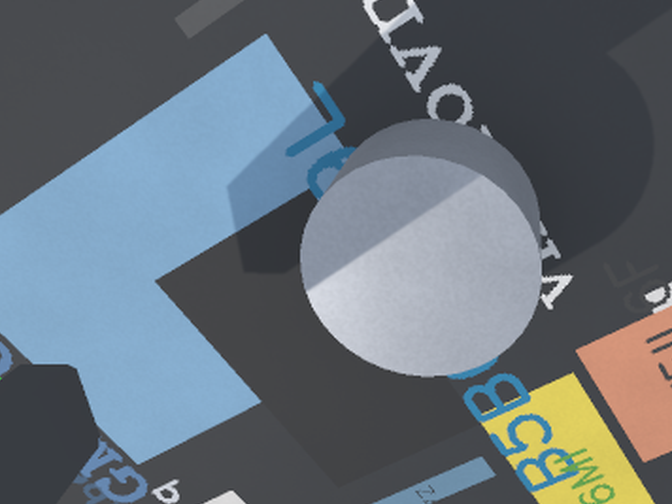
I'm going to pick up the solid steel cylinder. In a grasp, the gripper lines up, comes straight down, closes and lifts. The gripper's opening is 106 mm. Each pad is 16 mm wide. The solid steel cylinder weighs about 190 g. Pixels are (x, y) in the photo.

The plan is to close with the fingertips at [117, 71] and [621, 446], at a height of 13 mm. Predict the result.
It's held firmly, and lifts cleanly.
